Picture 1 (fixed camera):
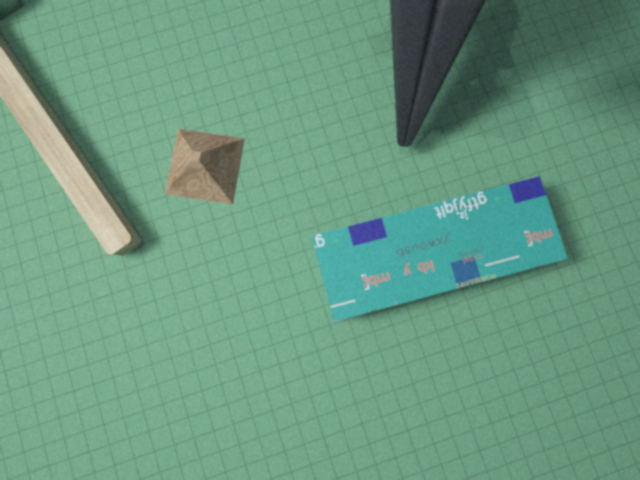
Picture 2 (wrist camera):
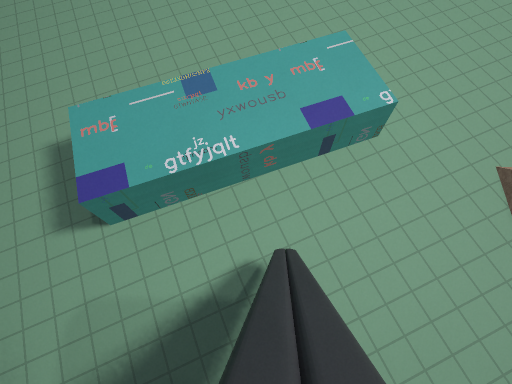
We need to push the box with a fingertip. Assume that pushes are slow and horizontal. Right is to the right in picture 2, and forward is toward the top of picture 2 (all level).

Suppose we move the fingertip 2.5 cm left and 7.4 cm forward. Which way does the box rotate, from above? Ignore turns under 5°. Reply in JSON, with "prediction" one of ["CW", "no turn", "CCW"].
{"prediction": "no turn"}

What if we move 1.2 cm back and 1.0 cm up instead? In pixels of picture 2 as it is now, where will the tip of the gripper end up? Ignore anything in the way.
[287, 275]
